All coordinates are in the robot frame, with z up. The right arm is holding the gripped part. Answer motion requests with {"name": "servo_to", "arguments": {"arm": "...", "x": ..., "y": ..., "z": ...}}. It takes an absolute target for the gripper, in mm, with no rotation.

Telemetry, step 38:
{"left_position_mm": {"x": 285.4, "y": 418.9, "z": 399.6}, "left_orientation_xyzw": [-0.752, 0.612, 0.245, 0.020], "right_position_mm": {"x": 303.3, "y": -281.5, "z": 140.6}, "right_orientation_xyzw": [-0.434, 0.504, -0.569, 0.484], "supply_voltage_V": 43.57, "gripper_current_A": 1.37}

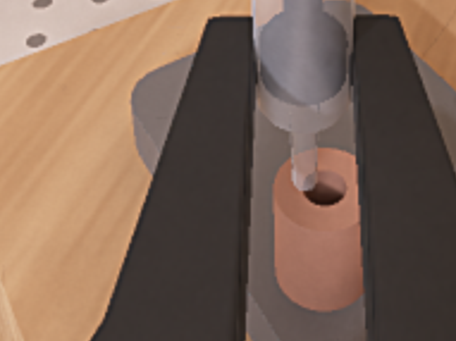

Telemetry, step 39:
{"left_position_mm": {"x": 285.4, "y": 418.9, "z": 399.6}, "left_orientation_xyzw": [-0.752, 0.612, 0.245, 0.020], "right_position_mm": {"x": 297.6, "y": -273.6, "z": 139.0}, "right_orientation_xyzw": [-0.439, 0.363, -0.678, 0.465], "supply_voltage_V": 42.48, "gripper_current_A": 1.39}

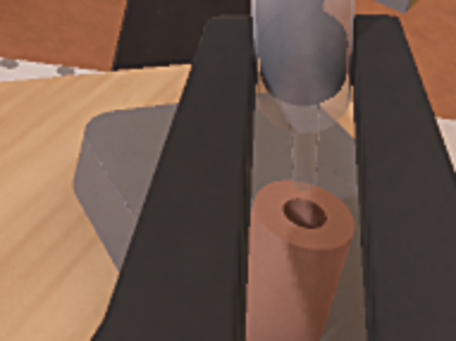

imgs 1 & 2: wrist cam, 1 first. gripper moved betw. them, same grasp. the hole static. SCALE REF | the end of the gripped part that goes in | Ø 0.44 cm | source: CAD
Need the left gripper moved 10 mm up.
{"name": "servo_to", "arguments": {"arm": "left", "x": 285.4, "y": 418.9, "z": 409.6}}
